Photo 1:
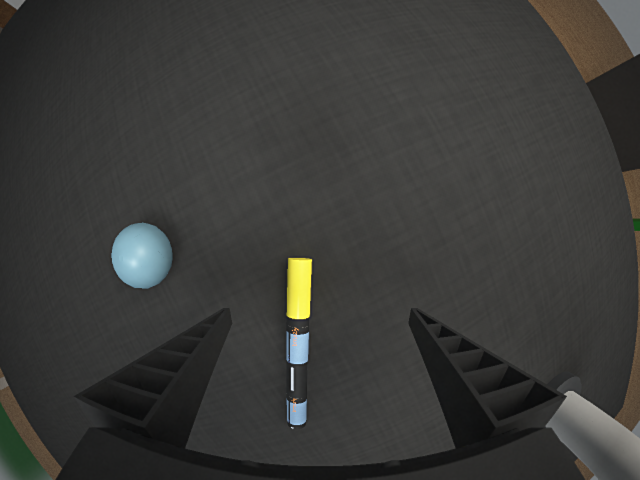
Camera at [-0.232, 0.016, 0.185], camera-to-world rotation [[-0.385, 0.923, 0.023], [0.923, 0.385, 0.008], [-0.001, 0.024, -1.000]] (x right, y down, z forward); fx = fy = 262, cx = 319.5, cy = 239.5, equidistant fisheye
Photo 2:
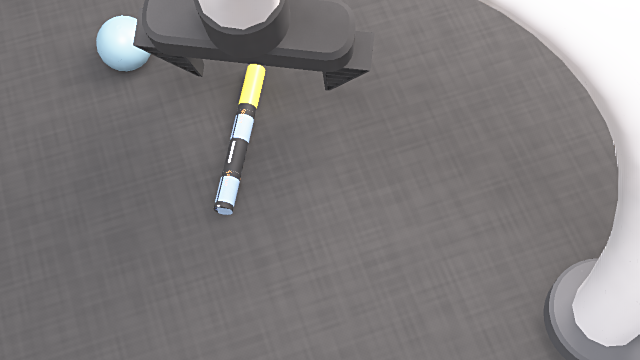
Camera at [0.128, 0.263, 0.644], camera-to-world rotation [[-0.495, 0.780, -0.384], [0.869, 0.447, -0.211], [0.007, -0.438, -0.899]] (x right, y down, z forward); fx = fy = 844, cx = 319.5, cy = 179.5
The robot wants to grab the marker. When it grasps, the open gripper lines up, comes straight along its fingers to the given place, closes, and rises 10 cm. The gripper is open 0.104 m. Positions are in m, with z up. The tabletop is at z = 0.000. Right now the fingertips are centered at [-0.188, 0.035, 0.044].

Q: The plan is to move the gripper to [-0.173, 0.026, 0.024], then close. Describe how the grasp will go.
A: The fingers miss it, and close on air.

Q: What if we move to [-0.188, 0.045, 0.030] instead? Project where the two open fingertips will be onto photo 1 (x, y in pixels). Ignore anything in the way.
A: [252, 315] and [415, 314]

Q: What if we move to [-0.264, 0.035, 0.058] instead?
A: [273, 190] and [467, 194]

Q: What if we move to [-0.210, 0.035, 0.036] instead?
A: [246, 280] and [419, 279]

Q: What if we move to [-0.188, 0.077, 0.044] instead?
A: [297, 344] and [462, 334]

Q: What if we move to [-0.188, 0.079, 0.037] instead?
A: [301, 341] and [460, 331]

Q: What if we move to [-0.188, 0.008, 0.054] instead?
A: [185, 300] and [372, 305]
